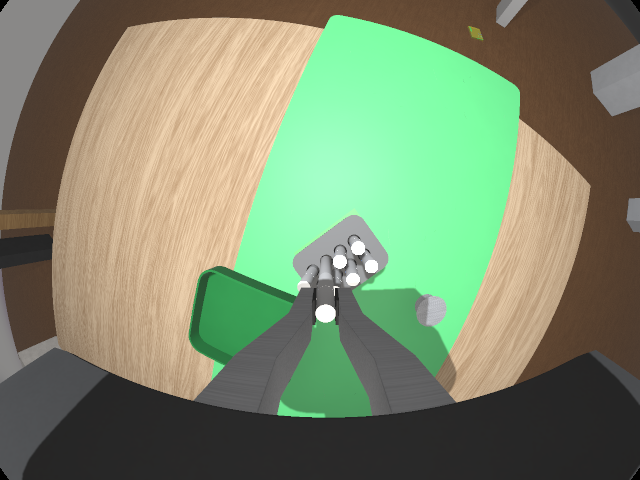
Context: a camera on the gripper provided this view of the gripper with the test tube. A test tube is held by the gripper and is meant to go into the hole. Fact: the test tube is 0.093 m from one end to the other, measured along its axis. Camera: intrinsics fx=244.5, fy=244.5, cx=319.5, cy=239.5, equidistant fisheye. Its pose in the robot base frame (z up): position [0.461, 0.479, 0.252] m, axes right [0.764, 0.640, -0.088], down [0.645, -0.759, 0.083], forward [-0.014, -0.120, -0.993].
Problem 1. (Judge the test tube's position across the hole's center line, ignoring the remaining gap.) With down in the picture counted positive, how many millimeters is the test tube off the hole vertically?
-2.2 mm

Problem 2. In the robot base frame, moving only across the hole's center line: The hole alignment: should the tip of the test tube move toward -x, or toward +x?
+x

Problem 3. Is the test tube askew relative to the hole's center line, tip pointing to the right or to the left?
Left

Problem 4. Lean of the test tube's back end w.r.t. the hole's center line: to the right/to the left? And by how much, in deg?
Right, 4°

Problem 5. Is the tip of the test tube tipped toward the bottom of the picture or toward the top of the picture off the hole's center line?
Up

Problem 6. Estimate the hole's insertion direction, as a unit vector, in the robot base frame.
[0.00, 0.00, -1.00]

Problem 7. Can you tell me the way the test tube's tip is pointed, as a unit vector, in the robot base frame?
[-0.10, 0.01, -1.00]
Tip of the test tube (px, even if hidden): (325, 260)
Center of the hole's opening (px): (326, 261)
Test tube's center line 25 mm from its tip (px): (325, 269)
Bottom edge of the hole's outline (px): (326, 267)
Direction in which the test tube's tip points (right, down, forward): [0.02, -0.15, 0.99]
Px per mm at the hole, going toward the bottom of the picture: 1.2

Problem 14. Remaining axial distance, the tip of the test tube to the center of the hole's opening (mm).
Hard to tell when looking along the axis: probably 0 to 18 mm. A side view would settle it.
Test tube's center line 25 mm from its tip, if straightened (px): (323, 267)
